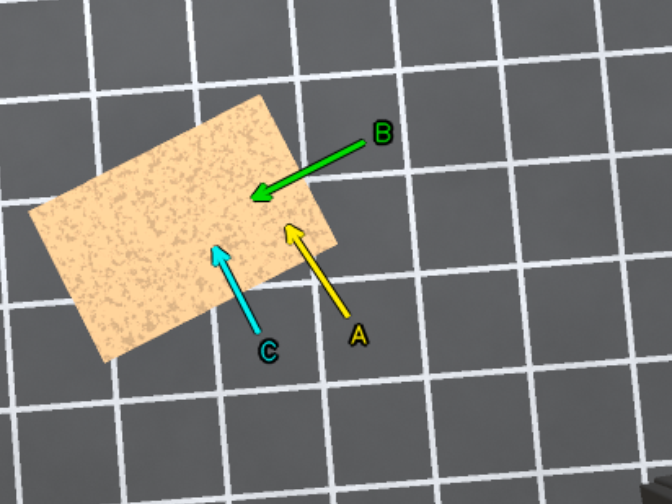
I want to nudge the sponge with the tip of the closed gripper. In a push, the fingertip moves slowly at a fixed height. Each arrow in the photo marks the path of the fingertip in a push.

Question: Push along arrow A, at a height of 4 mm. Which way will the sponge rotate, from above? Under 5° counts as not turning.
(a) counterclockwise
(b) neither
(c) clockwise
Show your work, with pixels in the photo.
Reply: The push goes from (347, 315) to (288, 227).
In the photo, it goes mostly up.
The center of mass is at (182, 231).
The push's line passes right of the center of mass.
Pushing up, right of the center of mass, turns it counterclockwise.
Answer: a
